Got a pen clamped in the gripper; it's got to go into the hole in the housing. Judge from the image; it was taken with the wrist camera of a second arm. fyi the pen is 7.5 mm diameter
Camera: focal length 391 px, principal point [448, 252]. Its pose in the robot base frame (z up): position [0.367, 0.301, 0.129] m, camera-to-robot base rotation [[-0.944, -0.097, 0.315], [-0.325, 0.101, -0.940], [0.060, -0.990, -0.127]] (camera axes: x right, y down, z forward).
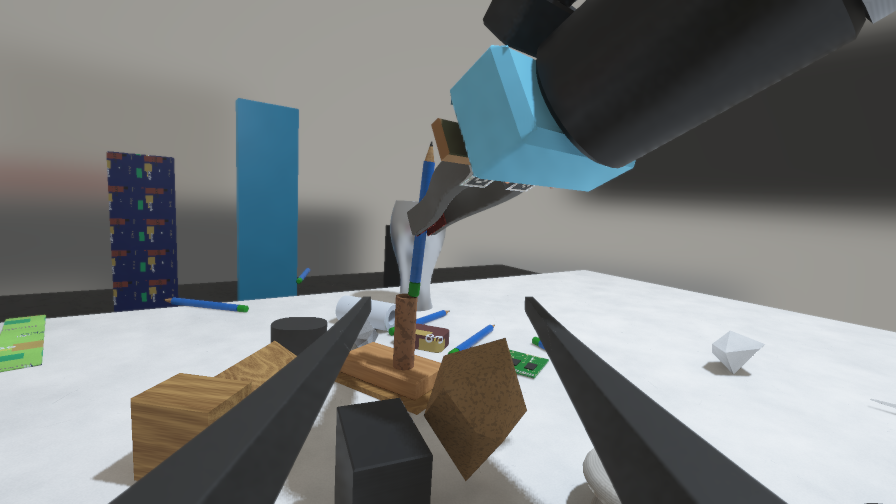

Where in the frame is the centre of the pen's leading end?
[413, 296]
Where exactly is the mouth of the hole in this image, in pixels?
[406, 296]
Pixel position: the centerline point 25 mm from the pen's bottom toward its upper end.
[417, 259]
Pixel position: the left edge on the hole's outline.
[399, 295]
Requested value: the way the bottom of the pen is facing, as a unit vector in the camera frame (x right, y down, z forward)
[-0.13, 0.98, 0.15]
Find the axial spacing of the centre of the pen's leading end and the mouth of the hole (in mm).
0
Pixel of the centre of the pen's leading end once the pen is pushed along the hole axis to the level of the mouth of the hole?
[413, 296]
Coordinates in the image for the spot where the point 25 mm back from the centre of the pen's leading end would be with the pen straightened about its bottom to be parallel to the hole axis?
[415, 259]
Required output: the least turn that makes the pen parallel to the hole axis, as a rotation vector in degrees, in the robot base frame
[0, 4, 0]
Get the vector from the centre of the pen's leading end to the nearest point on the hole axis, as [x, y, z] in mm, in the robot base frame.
[4.2, 1.6, 0.0]
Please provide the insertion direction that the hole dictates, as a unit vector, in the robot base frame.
[0.00, 0.00, -1.00]
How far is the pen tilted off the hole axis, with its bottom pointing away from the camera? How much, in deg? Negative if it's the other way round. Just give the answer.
2
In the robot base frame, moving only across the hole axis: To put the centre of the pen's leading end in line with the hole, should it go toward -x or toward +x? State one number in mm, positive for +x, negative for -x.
4
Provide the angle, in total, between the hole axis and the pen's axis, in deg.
4
